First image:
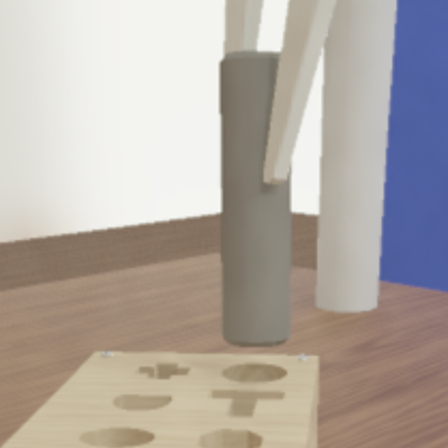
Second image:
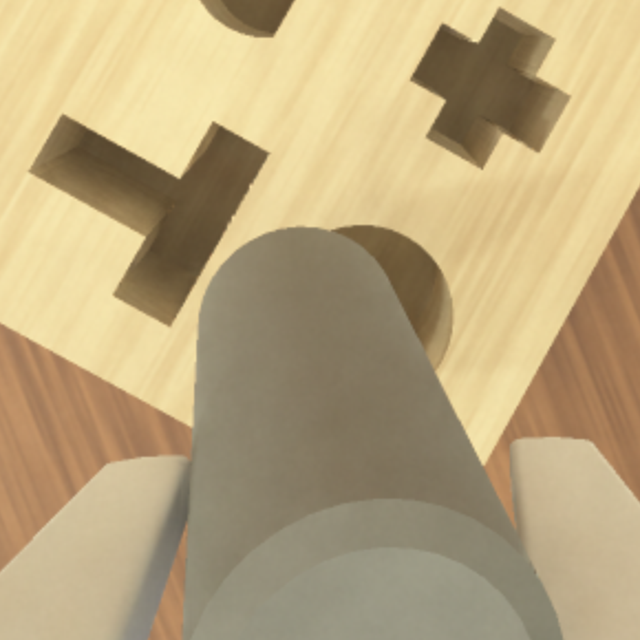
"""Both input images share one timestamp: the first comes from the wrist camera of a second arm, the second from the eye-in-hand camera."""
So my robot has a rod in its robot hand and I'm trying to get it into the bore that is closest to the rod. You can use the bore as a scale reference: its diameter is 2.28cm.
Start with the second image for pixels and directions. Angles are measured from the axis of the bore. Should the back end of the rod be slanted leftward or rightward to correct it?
It should be slanted leftward.
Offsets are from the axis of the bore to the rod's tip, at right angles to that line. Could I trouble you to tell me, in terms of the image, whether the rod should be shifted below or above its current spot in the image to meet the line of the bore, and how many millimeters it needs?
Below, 2.4 mm
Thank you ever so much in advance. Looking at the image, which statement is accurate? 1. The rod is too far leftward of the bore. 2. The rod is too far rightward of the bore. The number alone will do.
1
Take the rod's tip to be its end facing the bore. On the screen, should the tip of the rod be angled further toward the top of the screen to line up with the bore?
No
